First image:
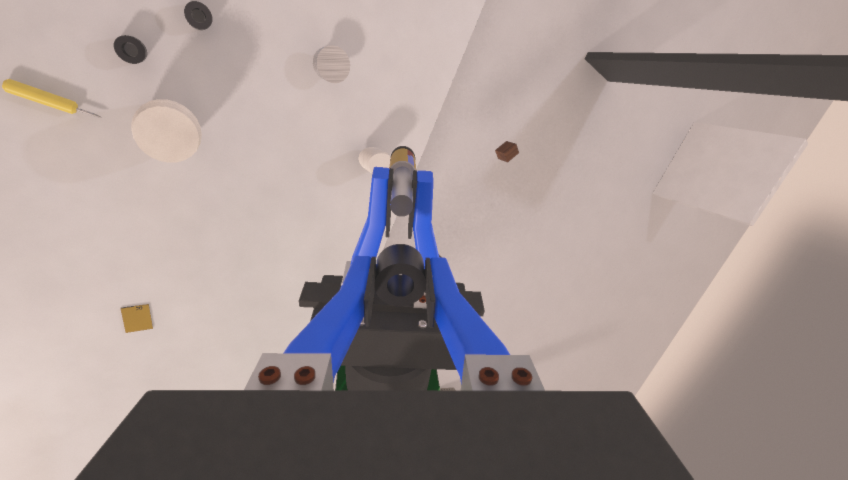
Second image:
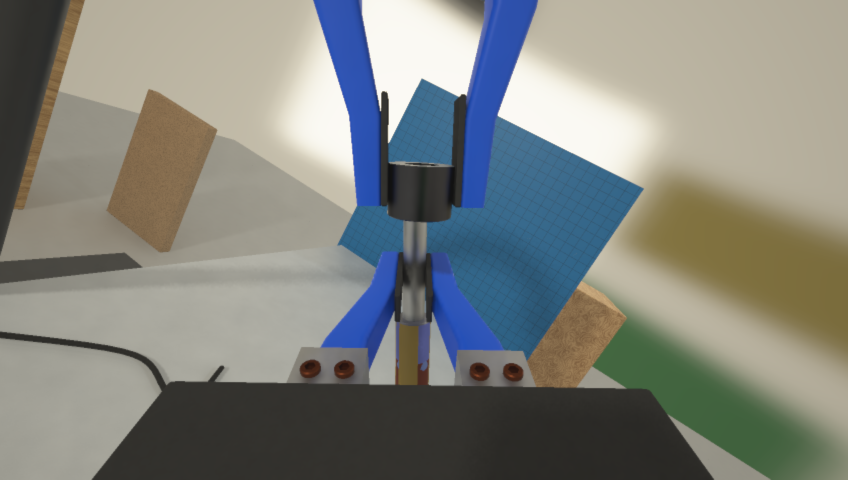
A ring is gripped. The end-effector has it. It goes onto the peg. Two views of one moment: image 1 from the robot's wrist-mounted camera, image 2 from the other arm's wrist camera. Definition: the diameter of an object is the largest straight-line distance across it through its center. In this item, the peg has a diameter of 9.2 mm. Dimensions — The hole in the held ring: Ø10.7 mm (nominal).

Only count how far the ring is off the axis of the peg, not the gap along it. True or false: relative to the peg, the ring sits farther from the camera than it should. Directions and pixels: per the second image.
False
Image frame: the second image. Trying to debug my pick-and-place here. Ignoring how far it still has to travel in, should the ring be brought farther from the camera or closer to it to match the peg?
Farther
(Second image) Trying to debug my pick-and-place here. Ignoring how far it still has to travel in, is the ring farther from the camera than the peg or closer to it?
Closer
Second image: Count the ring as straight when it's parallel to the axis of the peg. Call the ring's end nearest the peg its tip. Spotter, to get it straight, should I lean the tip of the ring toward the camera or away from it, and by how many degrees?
Toward the camera, 2.5°
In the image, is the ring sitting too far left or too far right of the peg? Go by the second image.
Right
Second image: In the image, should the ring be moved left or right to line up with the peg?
Left
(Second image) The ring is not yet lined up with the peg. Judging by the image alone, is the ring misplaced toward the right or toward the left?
Toward the right
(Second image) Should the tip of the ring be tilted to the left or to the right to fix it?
The tip should be tilted to the right.
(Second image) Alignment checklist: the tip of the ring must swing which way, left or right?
right
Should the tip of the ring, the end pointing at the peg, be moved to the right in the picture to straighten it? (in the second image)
Yes
